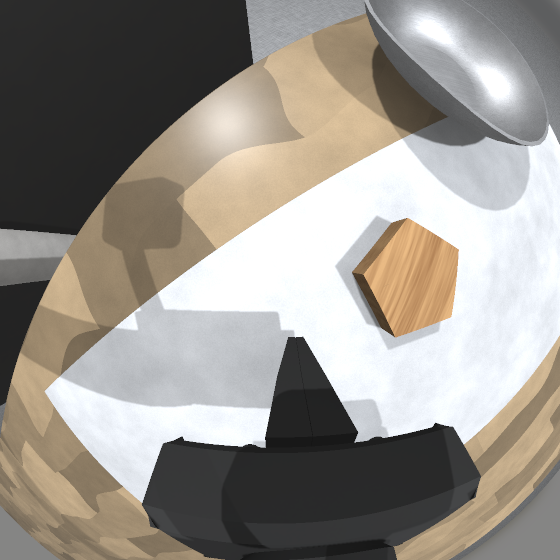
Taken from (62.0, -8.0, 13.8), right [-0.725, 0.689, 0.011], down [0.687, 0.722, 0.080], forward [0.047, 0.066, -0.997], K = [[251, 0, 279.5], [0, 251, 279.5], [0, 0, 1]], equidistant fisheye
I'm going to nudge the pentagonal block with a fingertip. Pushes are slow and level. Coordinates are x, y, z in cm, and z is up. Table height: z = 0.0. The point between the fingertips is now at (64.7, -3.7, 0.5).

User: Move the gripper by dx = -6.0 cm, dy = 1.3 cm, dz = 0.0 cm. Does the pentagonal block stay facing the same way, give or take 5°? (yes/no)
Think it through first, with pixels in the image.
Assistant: The push goes from (295, 348) to (386, 291).
In the image, it goes mostly right.
The center of mass is at (410, 278). Projected to the push's height, it's at (406, 277).
The push's line passes through the center of mass.
Pushing right, through the center of mass, slides it with almost no turn.
Answer: yes

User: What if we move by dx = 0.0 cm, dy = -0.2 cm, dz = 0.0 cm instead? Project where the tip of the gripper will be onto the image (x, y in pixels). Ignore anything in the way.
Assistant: (292, 345)

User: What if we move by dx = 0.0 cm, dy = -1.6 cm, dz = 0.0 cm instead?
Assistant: (275, 329)
